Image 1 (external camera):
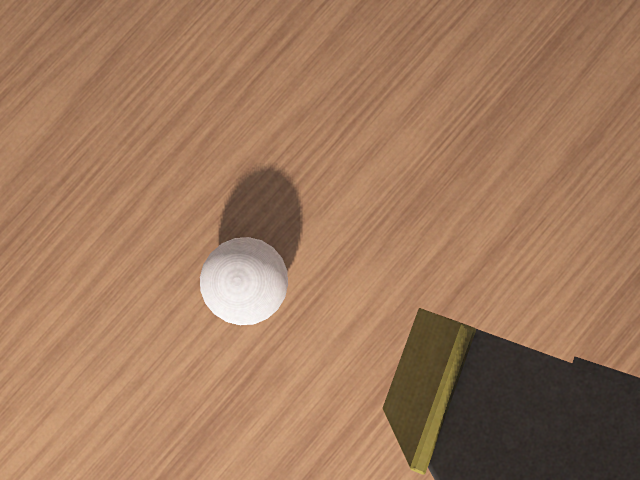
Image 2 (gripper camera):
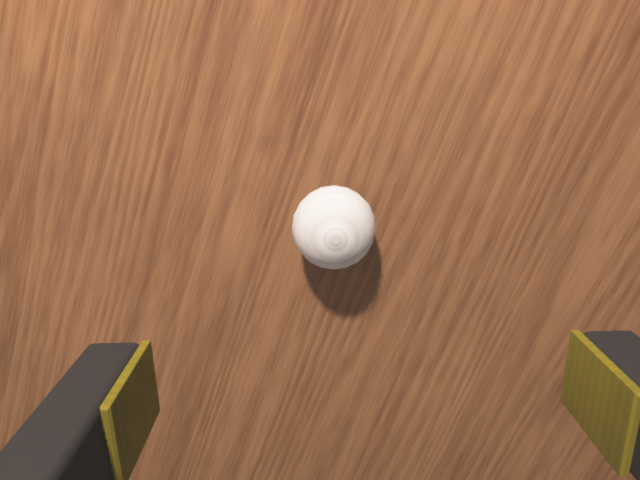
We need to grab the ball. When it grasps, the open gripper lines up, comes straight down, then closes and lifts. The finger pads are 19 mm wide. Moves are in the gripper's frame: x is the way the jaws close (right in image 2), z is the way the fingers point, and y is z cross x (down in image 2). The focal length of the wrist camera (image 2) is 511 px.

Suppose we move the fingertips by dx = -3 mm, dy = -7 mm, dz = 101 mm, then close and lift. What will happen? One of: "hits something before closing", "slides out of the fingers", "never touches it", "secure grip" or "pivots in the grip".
secure grip

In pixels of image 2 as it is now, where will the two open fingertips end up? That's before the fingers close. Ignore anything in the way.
(217, 227) and (447, 221)
